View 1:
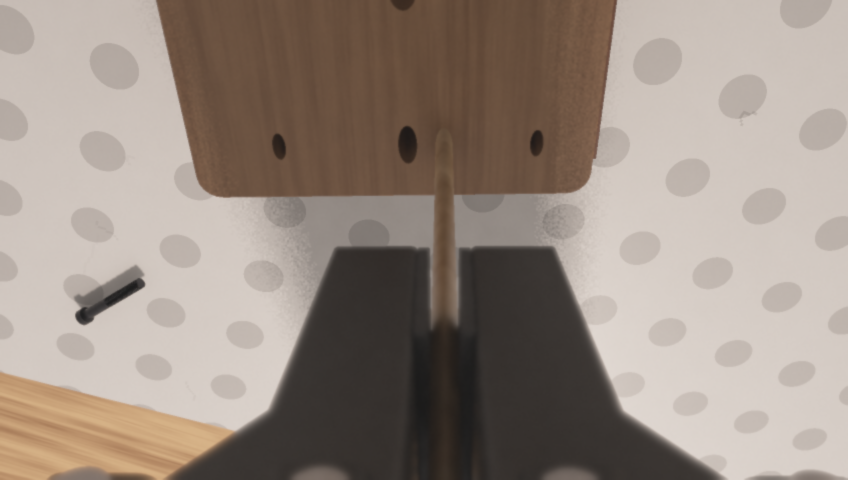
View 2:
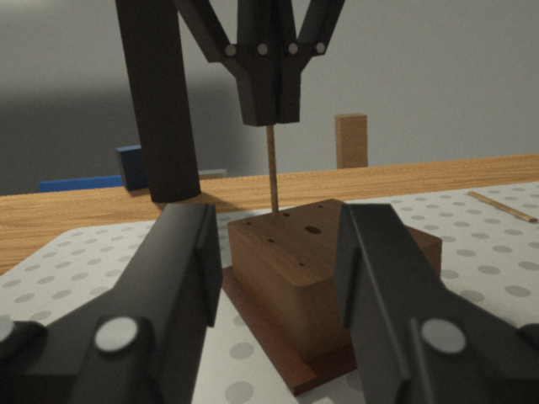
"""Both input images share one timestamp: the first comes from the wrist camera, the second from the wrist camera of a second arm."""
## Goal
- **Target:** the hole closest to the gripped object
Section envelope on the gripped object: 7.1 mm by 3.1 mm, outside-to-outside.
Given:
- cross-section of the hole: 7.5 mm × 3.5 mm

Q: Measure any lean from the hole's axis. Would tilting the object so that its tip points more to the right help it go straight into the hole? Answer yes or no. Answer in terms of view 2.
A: yes
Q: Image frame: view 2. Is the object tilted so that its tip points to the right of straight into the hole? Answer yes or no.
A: no
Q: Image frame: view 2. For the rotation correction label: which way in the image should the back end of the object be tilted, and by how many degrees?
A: Left, 2°
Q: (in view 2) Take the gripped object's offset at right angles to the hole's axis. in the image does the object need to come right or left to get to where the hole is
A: right
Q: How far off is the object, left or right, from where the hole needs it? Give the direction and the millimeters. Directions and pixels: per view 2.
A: 6.1 mm left
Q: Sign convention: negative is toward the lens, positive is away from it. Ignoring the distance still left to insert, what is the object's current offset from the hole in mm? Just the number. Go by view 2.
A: -2.4
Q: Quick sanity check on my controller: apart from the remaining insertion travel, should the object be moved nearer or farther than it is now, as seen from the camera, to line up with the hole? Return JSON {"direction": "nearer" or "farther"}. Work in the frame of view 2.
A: {"direction": "farther"}
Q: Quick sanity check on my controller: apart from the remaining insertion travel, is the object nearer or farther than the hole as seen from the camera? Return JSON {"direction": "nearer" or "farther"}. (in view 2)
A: {"direction": "nearer"}
